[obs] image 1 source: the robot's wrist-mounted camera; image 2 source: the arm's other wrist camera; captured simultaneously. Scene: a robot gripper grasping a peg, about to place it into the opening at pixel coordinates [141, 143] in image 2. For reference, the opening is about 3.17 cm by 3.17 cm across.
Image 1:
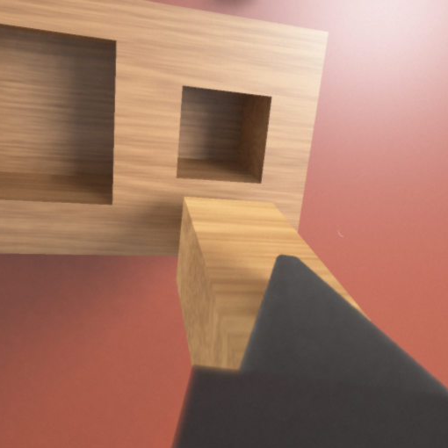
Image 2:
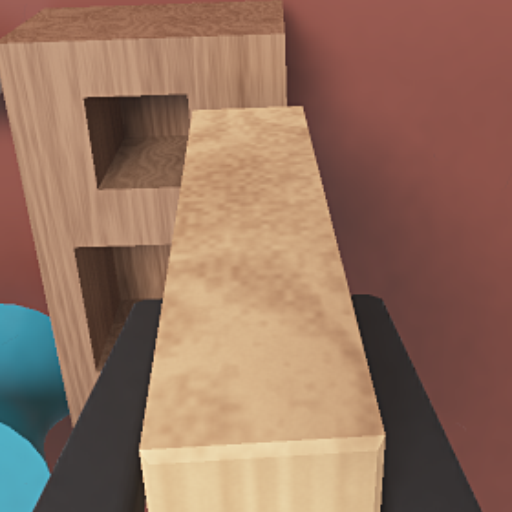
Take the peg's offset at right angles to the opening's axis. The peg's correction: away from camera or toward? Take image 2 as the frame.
Away from the camera.
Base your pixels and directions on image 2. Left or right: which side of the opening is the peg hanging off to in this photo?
right
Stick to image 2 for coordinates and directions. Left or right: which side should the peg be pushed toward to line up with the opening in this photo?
left
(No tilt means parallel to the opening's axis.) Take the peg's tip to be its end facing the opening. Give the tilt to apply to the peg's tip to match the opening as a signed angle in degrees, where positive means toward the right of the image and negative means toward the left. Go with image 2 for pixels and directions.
+3°
